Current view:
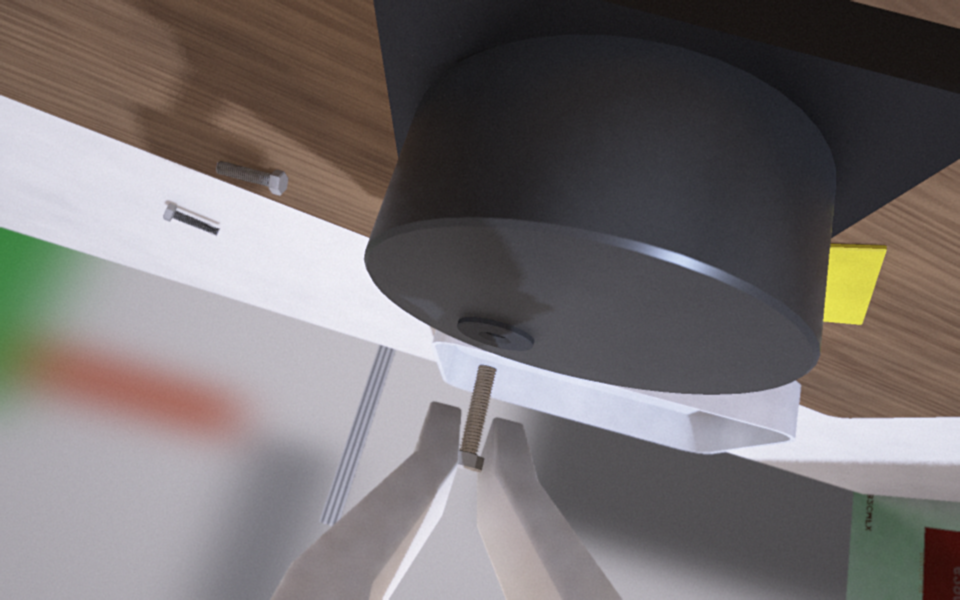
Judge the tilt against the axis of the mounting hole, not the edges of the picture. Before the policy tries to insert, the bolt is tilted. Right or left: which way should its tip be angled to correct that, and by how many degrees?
Right, 2 degrees
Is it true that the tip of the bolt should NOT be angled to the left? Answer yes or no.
yes
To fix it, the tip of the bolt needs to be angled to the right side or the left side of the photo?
It needs to be angled to the right side.
